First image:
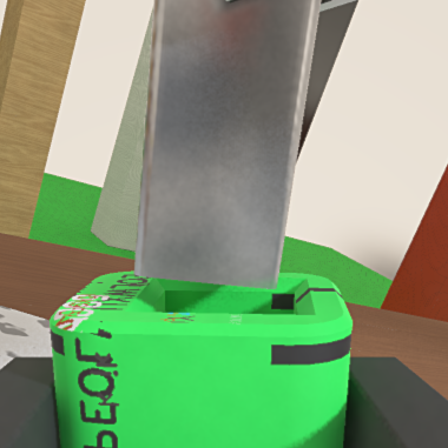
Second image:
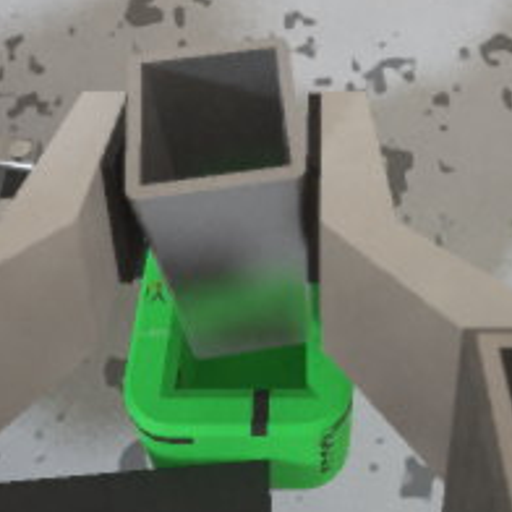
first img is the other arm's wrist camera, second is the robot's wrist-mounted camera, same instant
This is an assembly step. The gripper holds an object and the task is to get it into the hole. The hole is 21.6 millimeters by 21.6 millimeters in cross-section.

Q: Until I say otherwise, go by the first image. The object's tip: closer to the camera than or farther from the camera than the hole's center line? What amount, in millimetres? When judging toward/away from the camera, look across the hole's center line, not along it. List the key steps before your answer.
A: The first image: leading end at [202, 268], hole at [225, 293]
The second image: leading end at [249, 290], hole at [244, 319]
Let g be the gap along the axis, d the offset away from the first image's camera, and s the offset to the right in the first image
s ≈ -3.4 mm
In the first image it looks 3.7 mm out along the axis: 0.98 g + 0.21 d = 3.7
In the second image it looks 1.5 mm across the axis (right is positive): 0.99 d - 0.14 s = 1.5
Solving: g = 3.6 mm, d = 1.0 mm
So: farther, 1.0 mm
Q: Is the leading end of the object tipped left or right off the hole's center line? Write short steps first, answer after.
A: Leading end at [202, 268]
30 mm back along its center line: [227, 45]
If it were straight, that would be at [201, 44]
The difference has a component of 26.0 px right
At about 7.47 px/mm, that's 26.0 / 7.47 = 3.5 mm
Its rear end leans asin(3.5 / 30) = 7° that way, so its leading end points left
So: left
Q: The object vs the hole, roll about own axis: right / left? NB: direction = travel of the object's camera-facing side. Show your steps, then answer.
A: Across its leading end, its midline runs from [136, 261] to [268, 275]
Matched to the hole, that would run from [137, 259] to [268, 277]
So it's rolled about 9° right
So: right
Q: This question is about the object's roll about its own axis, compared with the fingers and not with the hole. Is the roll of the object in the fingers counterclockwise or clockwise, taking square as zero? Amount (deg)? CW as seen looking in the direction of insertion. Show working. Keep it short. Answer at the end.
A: Across its leading end, its midline runs from [136, 261] to [268, 275]
Square in the fingers, that would run from [137, 259] to [268, 277]
So it's rolled about 9° counterclockwise
So: counterclockwise, 9°
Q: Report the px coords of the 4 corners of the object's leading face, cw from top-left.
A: [138, 250], [259, 262], [278, 290], [133, 275]
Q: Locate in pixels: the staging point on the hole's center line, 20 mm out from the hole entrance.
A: [226, 151]
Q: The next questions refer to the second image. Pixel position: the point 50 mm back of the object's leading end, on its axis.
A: [218, 141]
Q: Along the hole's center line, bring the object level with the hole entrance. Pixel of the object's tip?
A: [250, 299]
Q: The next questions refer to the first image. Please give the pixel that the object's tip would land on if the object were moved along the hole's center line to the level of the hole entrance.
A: [202, 291]
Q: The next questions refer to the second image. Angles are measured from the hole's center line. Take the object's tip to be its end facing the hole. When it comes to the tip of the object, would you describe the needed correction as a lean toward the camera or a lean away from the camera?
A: Toward
